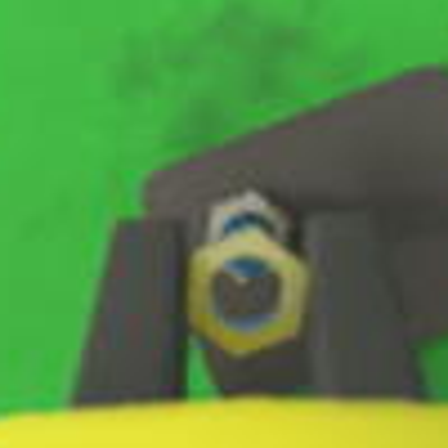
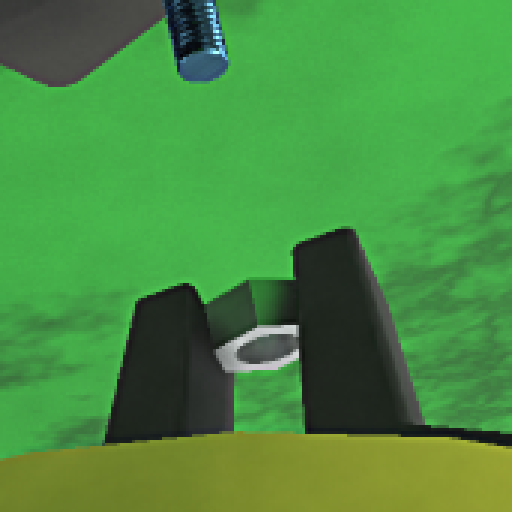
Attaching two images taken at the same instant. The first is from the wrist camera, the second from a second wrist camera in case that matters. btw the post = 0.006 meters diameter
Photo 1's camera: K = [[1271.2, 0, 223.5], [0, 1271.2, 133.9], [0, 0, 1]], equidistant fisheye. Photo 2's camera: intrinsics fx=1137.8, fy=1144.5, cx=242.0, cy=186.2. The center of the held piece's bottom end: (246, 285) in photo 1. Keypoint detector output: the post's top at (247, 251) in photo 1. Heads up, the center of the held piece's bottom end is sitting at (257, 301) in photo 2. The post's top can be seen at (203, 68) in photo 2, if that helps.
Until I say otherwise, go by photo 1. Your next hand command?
It's lined up and straight, so slide it straight on.
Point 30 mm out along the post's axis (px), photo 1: (248, 287)
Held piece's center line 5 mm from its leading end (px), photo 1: (246, 293)
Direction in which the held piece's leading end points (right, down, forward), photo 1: [0.02, -0.01, 1.00]
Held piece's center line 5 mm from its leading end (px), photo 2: (268, 348)
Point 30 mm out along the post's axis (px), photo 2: (257, 312)
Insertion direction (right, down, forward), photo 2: [-0.19, -0.83, 0.52]
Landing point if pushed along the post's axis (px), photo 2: (205, 67)
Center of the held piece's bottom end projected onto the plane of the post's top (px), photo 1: (246, 251)
